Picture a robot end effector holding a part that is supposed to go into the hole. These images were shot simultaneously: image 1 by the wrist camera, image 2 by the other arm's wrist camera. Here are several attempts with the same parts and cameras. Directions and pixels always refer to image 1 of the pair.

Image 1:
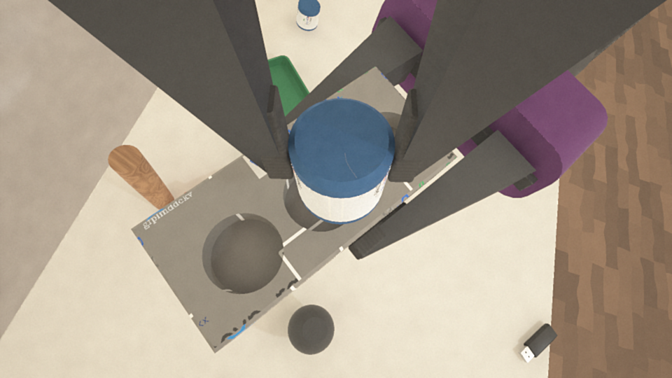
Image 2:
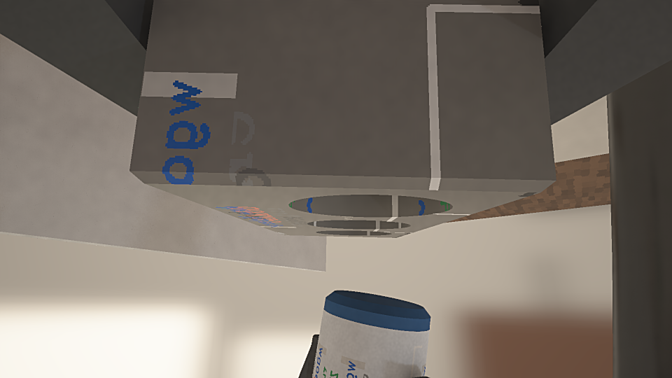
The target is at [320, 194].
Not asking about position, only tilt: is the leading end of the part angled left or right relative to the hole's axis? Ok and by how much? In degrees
5° right
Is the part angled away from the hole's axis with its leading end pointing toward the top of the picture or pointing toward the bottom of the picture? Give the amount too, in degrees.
6° down
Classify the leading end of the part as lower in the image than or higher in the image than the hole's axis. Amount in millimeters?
2.3 mm lower
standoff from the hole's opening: 20.8 mm

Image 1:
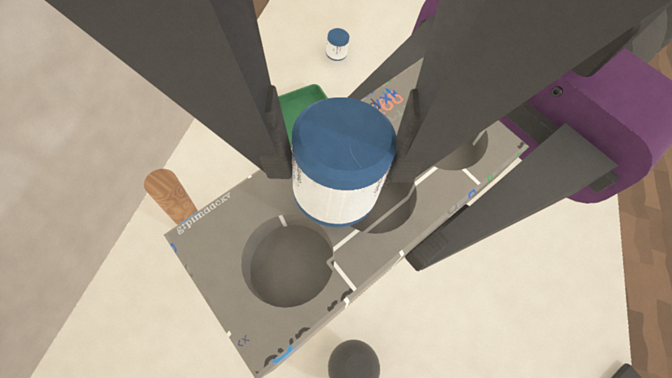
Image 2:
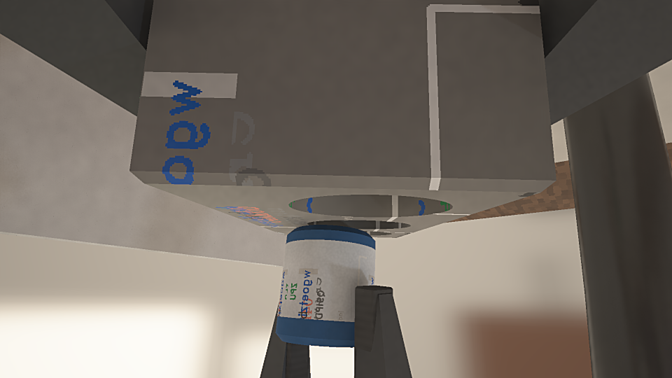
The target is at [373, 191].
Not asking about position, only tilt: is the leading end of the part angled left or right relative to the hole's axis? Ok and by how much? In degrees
4° left
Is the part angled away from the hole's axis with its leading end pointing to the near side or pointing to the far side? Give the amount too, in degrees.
8° to the near side
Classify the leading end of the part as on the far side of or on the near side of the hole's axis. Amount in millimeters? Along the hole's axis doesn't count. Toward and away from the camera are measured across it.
2.6 mm to the near side
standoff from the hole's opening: 2.2 mm

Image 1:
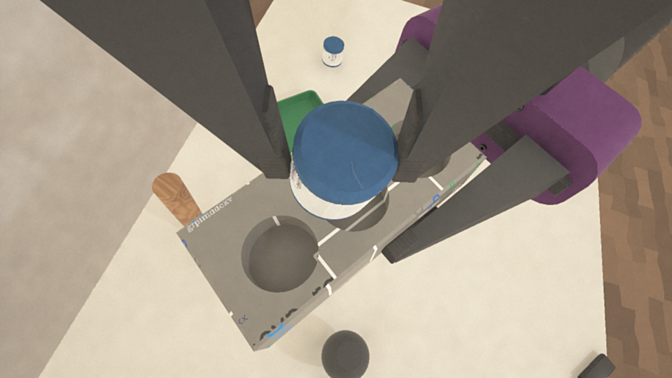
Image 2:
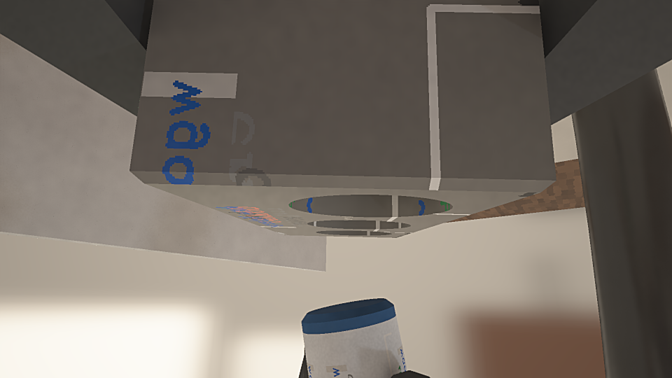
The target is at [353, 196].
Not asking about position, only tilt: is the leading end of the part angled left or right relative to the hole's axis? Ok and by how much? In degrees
9° left
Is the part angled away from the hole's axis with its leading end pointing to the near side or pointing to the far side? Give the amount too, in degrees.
7° to the far side
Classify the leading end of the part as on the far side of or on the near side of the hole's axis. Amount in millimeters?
4.0 mm to the near side
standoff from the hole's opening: 24.6 mm
